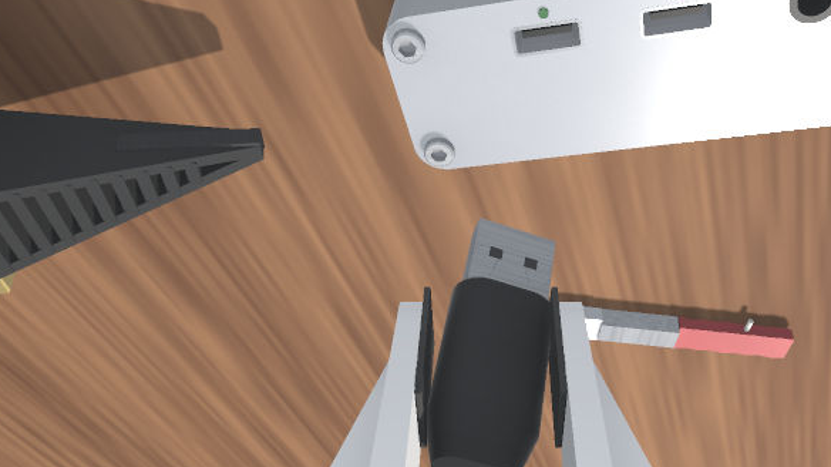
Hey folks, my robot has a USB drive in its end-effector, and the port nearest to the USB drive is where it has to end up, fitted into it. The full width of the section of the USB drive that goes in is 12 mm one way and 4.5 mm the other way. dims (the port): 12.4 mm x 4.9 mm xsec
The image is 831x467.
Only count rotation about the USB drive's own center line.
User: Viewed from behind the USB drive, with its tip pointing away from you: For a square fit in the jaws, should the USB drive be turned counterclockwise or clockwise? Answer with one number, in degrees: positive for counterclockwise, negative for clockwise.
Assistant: 17

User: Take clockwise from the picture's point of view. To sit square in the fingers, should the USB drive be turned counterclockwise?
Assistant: yes
